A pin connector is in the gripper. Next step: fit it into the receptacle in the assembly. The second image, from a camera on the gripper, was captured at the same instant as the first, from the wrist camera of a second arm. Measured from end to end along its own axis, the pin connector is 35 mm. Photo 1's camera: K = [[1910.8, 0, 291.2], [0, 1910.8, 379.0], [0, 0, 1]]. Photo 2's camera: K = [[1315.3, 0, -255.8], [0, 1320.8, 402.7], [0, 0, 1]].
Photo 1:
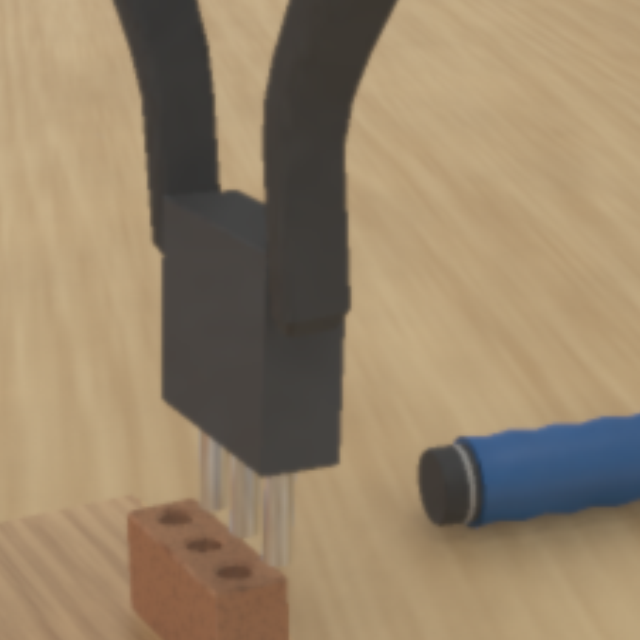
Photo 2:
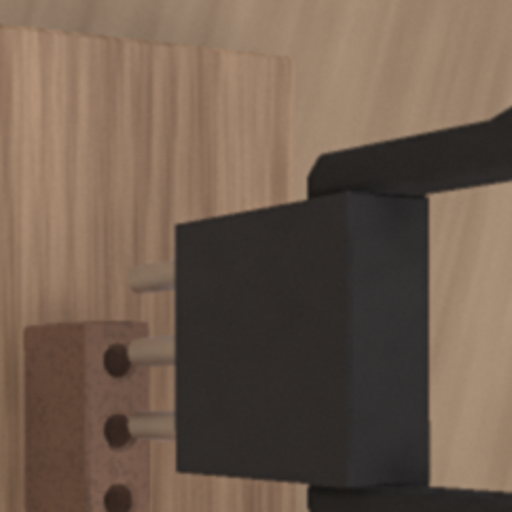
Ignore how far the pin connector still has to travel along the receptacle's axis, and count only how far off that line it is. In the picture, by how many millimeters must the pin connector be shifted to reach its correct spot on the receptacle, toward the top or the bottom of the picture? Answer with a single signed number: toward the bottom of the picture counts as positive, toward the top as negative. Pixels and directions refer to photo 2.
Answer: +9 mm
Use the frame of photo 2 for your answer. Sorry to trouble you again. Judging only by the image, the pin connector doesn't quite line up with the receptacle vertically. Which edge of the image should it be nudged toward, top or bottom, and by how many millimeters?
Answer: Bottom, 9 mm
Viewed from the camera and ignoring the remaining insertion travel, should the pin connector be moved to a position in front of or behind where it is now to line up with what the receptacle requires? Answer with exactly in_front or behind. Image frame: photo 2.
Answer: behind
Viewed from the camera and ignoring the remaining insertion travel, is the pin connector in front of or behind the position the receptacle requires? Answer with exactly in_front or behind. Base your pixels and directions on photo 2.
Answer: in_front
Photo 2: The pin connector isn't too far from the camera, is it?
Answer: No, it isn't.
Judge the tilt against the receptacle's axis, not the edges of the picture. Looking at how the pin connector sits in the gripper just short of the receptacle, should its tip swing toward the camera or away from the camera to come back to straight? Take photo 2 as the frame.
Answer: Its tip should swing 3° toward the camera.
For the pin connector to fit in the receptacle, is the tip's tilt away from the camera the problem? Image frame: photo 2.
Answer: Yes
